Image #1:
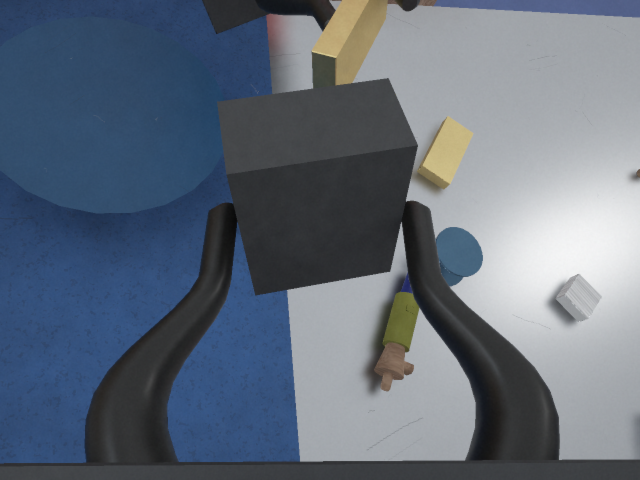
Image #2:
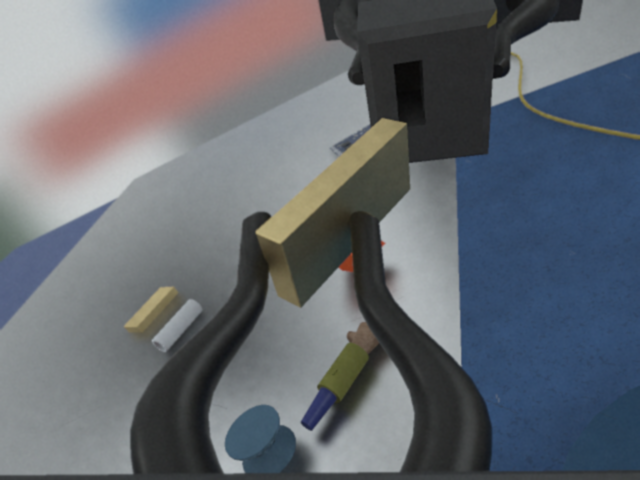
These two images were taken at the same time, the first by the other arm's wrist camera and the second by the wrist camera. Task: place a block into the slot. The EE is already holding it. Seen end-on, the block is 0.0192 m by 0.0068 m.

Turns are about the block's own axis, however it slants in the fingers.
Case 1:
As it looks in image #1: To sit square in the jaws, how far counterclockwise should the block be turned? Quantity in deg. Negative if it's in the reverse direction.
13
